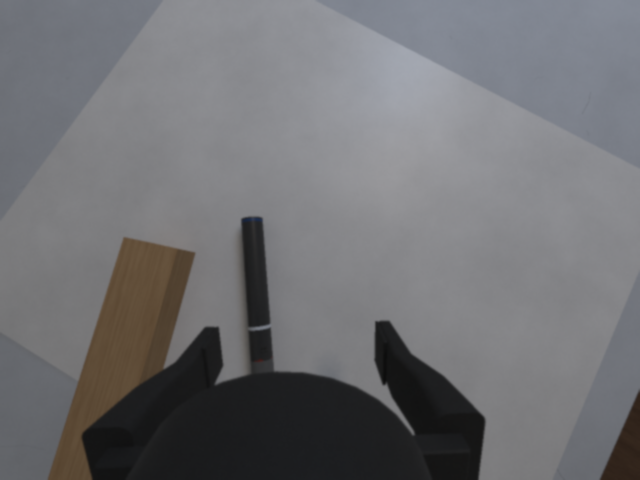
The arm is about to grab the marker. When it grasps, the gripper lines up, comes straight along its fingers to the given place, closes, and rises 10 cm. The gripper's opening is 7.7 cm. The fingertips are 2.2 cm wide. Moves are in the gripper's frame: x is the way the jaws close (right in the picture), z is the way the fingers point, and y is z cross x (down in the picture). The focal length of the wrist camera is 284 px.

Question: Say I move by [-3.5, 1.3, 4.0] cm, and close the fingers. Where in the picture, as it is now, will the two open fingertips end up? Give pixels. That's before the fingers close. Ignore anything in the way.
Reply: [189, 330] and [307, 326]

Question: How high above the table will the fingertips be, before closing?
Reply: 2.6 cm

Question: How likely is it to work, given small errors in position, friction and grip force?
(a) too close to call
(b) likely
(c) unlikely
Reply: c

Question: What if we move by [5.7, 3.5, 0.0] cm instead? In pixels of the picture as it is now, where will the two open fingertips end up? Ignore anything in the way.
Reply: [336, 401] and [479, 396]

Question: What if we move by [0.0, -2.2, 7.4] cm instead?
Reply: [250, 261] and [354, 257]

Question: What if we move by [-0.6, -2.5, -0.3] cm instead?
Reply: [202, 301] and [364, 296]

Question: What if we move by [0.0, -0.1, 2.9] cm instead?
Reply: [236, 316] and [364, 312]

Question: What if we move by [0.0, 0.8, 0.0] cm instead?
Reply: [223, 361] and [374, 355]

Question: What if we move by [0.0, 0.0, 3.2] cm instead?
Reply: [238, 316] and [363, 311]
